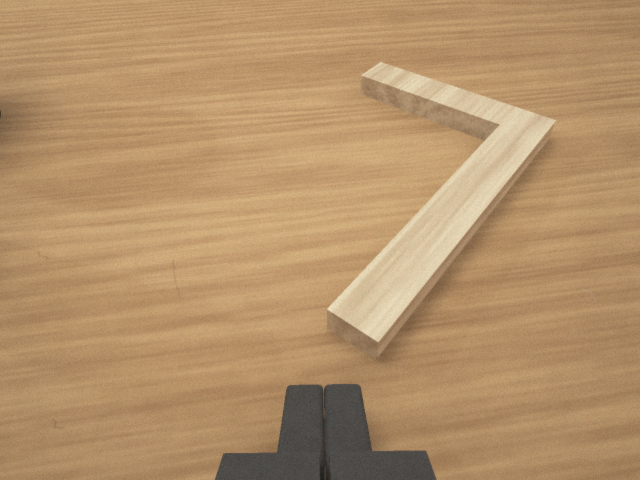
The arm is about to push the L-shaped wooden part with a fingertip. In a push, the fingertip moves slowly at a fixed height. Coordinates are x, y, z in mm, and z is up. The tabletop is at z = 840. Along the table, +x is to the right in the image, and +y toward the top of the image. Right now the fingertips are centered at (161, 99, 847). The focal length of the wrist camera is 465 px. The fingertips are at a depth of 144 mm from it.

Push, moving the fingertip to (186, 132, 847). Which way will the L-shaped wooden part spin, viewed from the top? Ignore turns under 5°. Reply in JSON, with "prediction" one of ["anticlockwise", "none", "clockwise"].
{"prediction": "none"}
